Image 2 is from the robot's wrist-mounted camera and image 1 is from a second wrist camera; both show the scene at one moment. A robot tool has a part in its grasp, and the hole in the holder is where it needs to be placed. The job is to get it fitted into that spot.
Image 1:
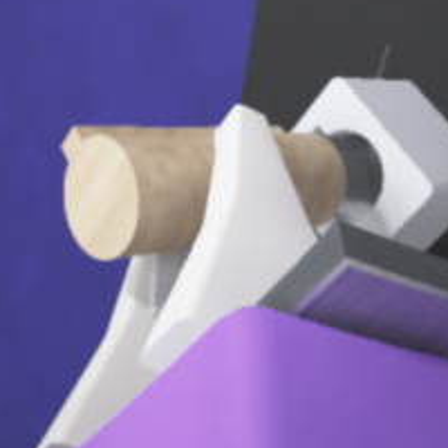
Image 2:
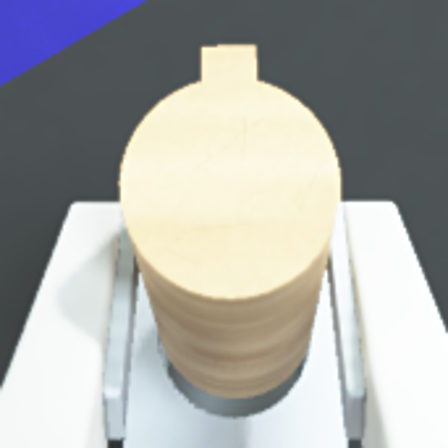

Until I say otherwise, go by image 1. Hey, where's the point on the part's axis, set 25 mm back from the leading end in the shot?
(224, 188)
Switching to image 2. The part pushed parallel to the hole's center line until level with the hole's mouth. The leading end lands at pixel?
(235, 333)
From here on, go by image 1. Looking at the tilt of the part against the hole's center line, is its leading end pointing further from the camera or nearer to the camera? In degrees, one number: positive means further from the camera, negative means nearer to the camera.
-1
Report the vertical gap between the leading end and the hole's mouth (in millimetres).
14
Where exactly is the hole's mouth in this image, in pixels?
(343, 176)
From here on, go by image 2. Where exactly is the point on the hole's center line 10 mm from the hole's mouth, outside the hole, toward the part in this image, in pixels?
(234, 318)
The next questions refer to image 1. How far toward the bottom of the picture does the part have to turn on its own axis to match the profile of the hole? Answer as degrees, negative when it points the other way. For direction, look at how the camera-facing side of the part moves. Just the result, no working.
0
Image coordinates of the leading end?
(306, 180)
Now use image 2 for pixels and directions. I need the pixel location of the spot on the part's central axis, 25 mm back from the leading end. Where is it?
(233, 262)
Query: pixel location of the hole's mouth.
(234, 333)
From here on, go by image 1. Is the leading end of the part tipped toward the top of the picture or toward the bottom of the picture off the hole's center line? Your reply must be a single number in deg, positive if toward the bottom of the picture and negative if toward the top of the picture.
0
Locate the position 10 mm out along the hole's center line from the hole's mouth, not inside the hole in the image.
(317, 179)
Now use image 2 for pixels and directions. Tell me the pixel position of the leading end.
(235, 311)
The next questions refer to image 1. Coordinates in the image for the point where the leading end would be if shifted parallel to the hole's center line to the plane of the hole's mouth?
(344, 175)
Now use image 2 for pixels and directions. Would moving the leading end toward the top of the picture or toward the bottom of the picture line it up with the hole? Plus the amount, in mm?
0 mm
